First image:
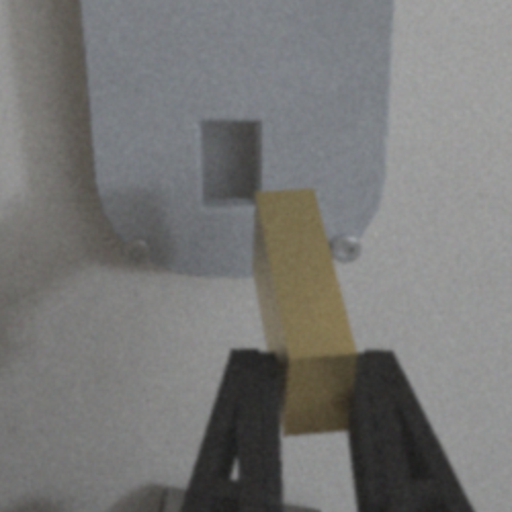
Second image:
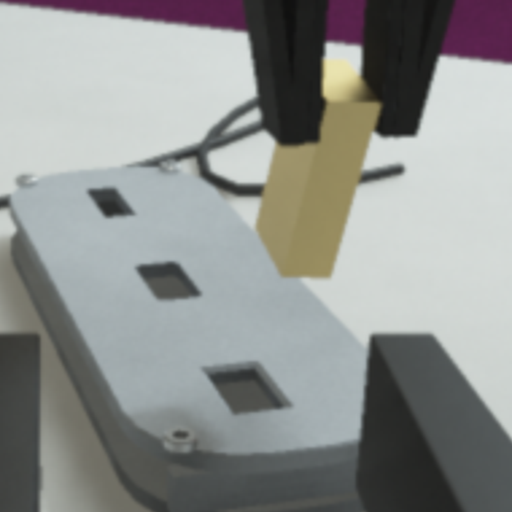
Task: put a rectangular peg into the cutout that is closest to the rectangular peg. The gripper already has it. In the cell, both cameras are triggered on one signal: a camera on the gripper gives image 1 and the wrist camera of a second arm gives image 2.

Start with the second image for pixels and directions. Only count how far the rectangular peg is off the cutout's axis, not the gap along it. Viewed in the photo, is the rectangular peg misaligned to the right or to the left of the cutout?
Right

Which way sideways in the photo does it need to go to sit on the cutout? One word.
left

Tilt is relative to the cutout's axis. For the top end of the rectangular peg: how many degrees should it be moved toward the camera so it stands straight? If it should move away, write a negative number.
-8°

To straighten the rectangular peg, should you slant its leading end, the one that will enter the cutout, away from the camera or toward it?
toward

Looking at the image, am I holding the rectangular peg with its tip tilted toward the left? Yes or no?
Yes

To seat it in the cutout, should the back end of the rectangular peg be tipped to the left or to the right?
left

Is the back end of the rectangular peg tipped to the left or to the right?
right

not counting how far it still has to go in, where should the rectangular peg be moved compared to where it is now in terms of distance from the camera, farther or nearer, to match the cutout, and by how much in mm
nearer, 4.1 mm

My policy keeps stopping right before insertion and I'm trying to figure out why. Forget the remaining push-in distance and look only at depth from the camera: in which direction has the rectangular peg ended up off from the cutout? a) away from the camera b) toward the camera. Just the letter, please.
a
